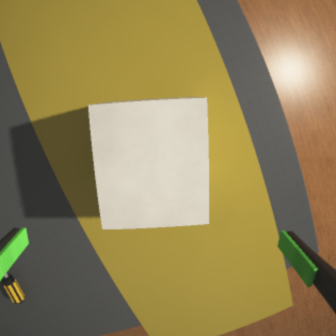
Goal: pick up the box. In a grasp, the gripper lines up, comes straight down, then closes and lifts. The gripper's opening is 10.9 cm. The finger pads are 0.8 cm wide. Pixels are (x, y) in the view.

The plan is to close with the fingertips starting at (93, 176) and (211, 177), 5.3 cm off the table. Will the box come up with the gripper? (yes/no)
yes
